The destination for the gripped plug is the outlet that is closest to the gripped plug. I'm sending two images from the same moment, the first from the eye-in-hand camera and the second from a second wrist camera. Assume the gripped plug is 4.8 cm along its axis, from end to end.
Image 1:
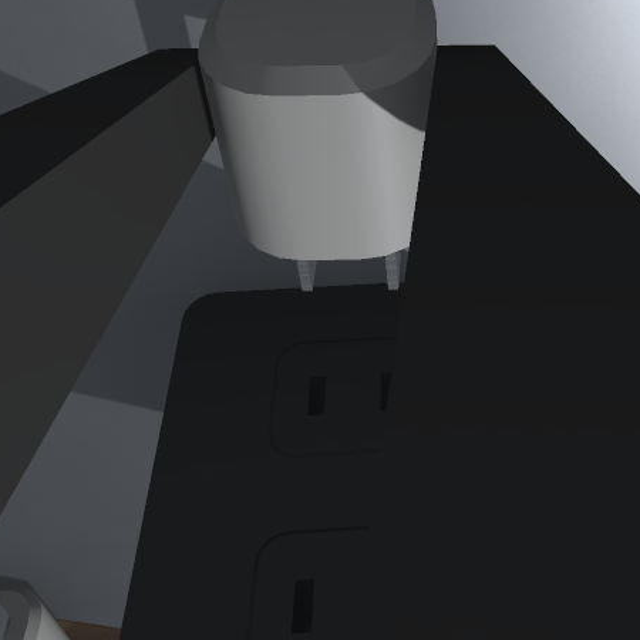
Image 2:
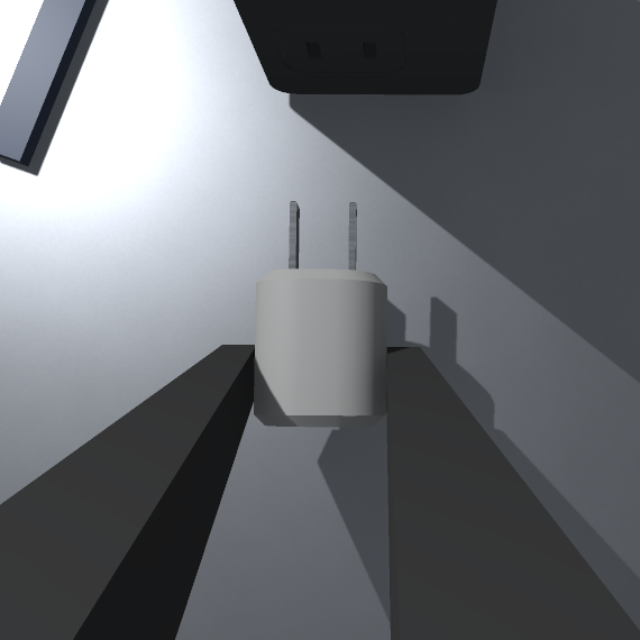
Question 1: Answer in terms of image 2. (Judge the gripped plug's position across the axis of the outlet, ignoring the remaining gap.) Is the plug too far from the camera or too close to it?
Too close to the camera, by 2.8 mm.
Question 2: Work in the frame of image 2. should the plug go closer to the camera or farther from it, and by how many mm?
farther from the camera, 2.8 mm
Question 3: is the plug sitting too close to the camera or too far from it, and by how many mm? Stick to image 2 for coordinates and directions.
too close to the camera, 2.8 mm
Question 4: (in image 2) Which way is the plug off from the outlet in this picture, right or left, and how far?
Left, 3.4 mm
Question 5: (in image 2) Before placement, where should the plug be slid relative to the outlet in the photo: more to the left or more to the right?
It should be slid more to the right.
